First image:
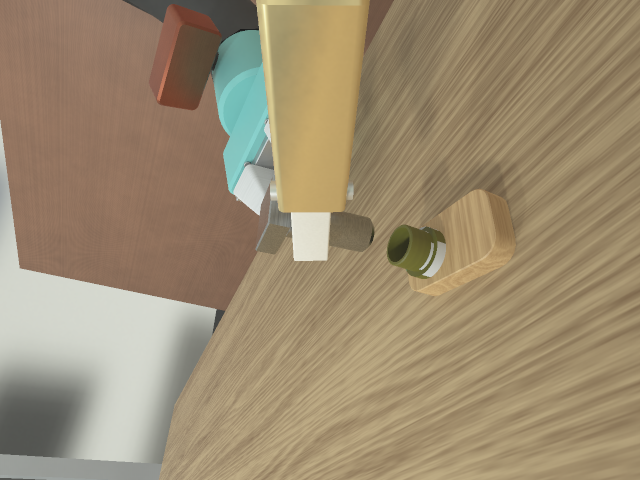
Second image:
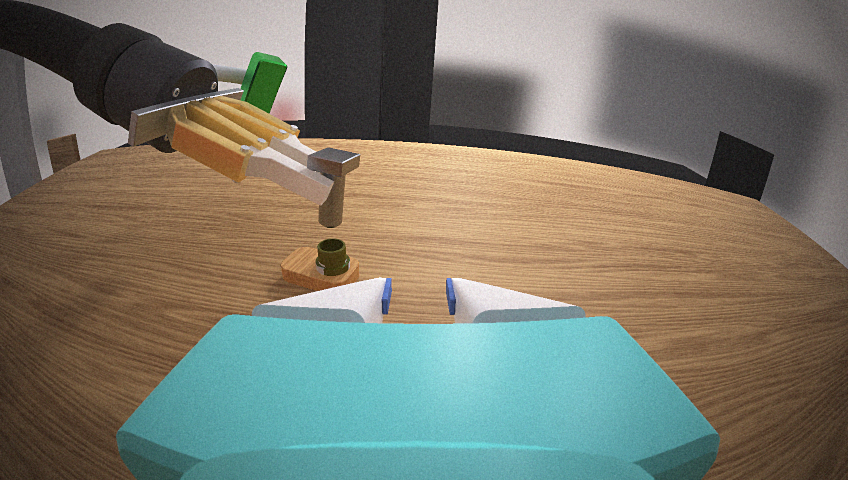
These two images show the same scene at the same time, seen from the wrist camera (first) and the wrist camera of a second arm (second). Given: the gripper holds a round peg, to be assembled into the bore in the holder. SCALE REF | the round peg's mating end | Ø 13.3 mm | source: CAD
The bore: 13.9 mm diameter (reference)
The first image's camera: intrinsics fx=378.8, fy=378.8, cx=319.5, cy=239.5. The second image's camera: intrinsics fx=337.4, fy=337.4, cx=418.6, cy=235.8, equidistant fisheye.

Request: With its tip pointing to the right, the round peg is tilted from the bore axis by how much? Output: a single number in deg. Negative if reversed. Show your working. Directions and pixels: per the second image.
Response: Tip at (330, 224)
30 mm back along its center line: (333, 172)
If it were straight, that would be at (327, 172)
The difference has a component of 5.8 px to the right
At about 1.93 px/mm, that's 5.8 / 1.93 = 3.0 mm
Its tail end leans asin(3.0 / 30) = 6° that way, so its tip points to the left
Answer: -6
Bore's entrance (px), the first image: (398, 244)
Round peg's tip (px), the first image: (368, 235)
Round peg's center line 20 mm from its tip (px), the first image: (318, 224)
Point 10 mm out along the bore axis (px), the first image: (376, 237)
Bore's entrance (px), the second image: (331, 245)
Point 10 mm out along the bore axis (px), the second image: (330, 229)
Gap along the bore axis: 13.3 mm
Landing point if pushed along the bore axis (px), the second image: (331, 244)
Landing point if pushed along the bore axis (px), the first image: (398, 245)
